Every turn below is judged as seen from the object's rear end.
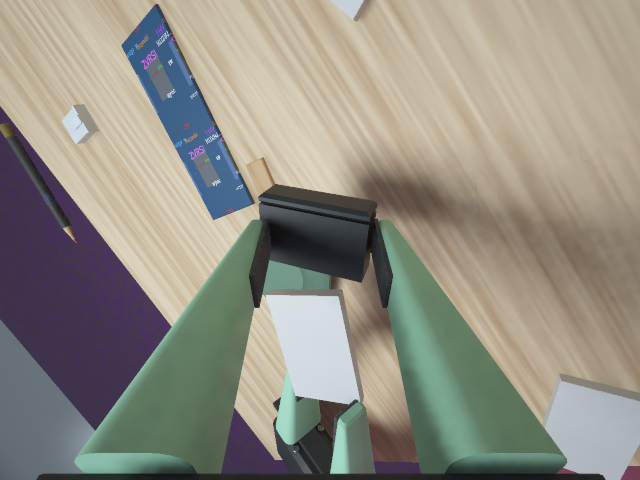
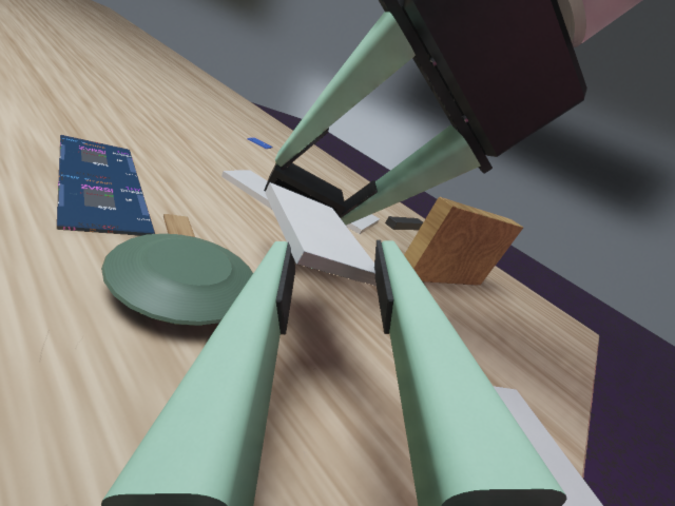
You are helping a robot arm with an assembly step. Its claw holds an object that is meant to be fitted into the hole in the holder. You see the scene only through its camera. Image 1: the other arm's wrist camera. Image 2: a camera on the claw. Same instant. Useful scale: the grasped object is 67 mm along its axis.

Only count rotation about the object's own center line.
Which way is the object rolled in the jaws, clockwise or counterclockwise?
clockwise

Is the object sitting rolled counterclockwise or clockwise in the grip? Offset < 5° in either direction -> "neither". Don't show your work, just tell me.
clockwise

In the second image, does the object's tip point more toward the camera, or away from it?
away
